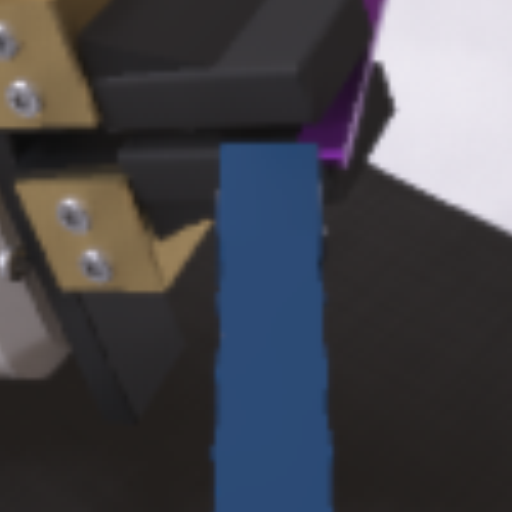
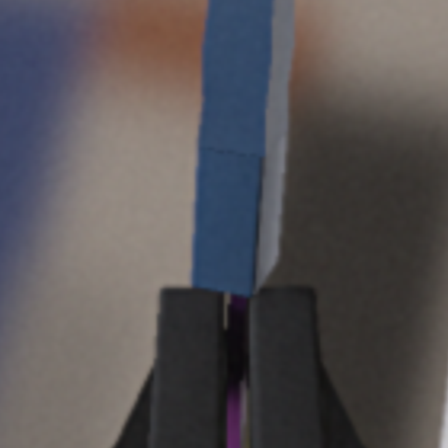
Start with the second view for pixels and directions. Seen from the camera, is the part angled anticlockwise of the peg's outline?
No
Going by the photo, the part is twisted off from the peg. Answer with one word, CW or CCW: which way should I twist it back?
CCW
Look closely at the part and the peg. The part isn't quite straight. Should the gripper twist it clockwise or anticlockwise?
anticlockwise
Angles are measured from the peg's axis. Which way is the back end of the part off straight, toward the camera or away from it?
Away from the camera, by 11°.
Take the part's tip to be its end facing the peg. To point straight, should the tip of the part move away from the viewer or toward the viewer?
away
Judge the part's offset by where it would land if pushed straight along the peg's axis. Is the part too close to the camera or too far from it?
Too close
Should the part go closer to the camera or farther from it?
Farther
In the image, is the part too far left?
Yes
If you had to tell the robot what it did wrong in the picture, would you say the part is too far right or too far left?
I'd say it's too far left.
